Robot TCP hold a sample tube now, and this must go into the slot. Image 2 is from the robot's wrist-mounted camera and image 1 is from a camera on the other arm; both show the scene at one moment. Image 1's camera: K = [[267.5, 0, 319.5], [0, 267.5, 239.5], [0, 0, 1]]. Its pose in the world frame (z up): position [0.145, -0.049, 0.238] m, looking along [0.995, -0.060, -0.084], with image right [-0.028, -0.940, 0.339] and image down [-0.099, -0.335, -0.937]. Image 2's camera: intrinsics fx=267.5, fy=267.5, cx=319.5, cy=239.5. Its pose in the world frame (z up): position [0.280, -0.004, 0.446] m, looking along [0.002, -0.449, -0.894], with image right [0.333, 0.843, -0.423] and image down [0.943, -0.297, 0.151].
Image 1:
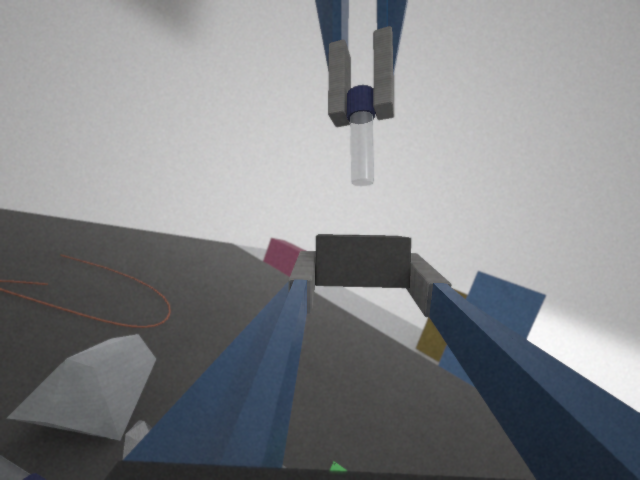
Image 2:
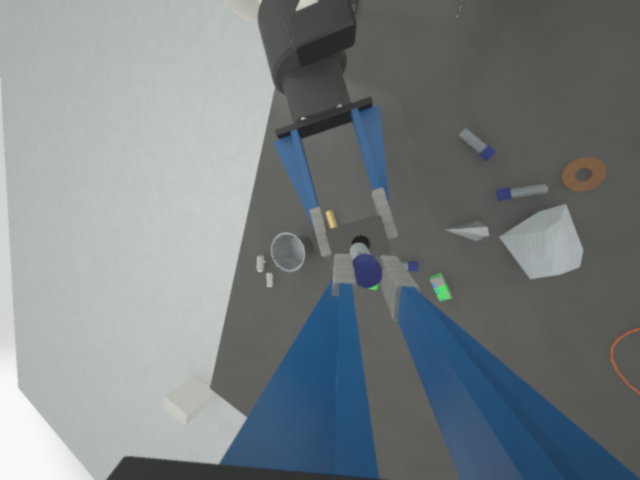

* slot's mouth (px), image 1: (356, 235)
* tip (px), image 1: (362, 183)
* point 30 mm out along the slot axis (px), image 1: (357, 181)
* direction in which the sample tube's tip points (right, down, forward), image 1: [0.01, 1.00, -0.06]
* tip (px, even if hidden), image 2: (358, 251)
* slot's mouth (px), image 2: (360, 244)
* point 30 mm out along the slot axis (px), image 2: (362, 249)
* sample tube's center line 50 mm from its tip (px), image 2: (367, 272)
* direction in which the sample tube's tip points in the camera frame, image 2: [0.05, -0.19, 0.98]
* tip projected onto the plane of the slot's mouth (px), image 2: (357, 246)
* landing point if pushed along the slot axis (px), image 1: (361, 235)
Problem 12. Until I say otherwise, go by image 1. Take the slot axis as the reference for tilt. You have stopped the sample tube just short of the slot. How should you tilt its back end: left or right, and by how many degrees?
Right, 2.6°
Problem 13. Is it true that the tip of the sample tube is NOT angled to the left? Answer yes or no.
yes
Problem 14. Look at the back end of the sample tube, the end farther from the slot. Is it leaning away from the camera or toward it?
Away
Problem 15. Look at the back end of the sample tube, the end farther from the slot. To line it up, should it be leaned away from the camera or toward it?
Toward it
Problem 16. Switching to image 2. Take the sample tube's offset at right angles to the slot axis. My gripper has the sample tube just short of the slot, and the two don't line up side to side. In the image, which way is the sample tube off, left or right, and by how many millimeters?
Left, 2.7 mm
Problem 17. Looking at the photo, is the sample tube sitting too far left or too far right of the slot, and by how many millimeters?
Too far left, 2.7 mm
